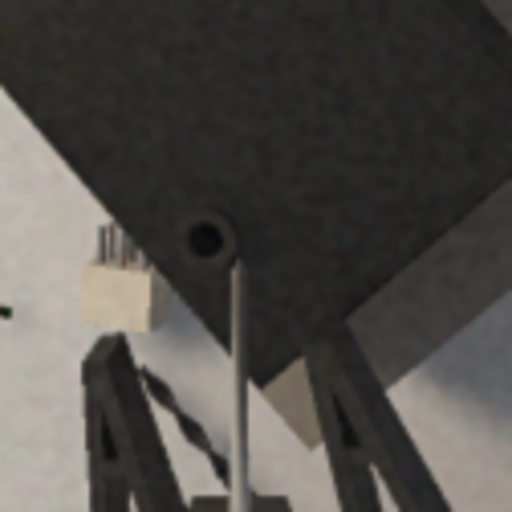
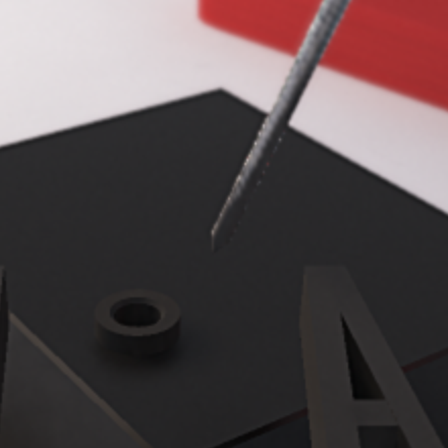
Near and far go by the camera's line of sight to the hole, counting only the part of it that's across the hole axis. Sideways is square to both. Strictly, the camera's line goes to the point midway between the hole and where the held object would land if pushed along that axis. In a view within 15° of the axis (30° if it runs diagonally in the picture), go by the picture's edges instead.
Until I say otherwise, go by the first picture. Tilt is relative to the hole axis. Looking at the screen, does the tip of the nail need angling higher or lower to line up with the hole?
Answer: Lower
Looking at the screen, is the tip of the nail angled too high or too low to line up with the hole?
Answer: Too high
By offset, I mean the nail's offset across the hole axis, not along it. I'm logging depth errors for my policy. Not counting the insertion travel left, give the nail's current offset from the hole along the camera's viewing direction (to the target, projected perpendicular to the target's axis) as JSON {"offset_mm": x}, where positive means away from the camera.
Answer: {"offset_mm": -7}
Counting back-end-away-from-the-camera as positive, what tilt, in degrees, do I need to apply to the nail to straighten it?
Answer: 4 degrees
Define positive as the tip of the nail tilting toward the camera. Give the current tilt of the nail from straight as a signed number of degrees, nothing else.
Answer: -4
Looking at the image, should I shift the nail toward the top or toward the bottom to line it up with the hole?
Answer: Shift it toward the top of the image.
